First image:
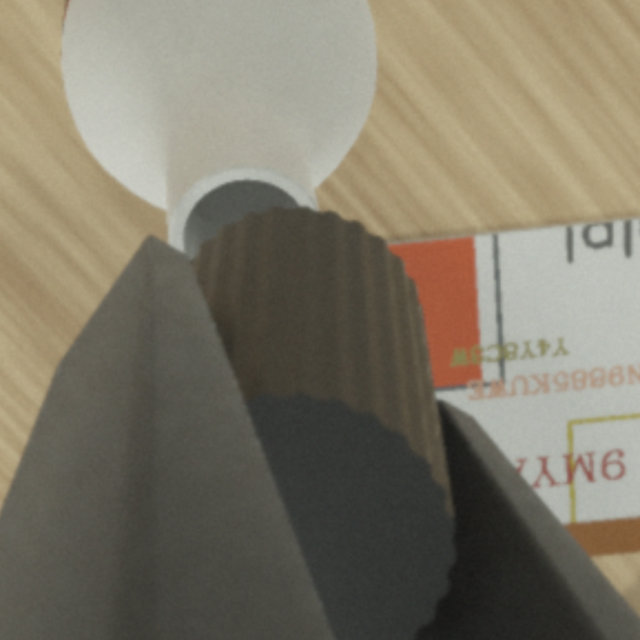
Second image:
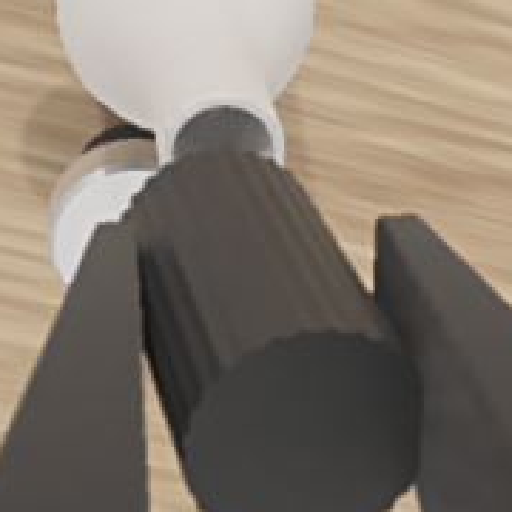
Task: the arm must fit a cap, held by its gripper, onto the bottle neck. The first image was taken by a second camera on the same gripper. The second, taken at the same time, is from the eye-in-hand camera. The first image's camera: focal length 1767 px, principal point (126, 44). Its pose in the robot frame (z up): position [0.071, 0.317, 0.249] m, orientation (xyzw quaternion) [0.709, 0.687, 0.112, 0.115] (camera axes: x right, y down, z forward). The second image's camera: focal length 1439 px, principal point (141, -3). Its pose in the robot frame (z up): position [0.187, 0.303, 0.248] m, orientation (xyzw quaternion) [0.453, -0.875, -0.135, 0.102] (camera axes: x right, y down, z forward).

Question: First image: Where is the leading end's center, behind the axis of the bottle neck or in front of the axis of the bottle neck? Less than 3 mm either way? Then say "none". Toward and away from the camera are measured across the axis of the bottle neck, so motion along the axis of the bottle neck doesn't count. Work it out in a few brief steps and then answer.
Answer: The first image: leading end at (296, 325), bottle neck at (246, 238)
The second image: leading end at (215, 240), bottle neck at (222, 153)
Let g be the gap along the axis, d the offset away from the first image's camera, and s the offset to the right in the first image
s ≈ 2.5 mm
In the first image it looks 6.5 mm out along the axis: 0.42 g + 0.91 d - 0.02 s = 6.5
In the second image it looks 7.2 mm out along the axis: 0.44 g - 0.78 d + 0.44 s = 7.2
Solving: g = 14.6 mm, d = 0.4 mm
Answer: none
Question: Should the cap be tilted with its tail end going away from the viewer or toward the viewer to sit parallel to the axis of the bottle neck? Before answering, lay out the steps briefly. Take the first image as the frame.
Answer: Leading end at (296, 325)
20 mm back along its center line: (292, 463)
If it were straight, that would be at (326, 481)
The difference has a component of 22.4 px toward the viewer
At about 14.61 px/mm, that's 22.4 / 14.61 = 1.5 mm
Its tail end leans asin(1.5 / 20) = 4° that way, so its leading end points away from the viewer
Answer: away
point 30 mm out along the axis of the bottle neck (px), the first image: (277, 441)
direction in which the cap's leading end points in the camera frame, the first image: [0.10, -0.26, 0.96]
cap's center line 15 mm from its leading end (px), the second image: (258, 333)
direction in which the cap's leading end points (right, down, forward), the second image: [-0.17, -0.32, 0.93]
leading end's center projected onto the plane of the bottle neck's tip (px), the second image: (200, 166)
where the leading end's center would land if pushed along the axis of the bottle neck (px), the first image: (279, 238)
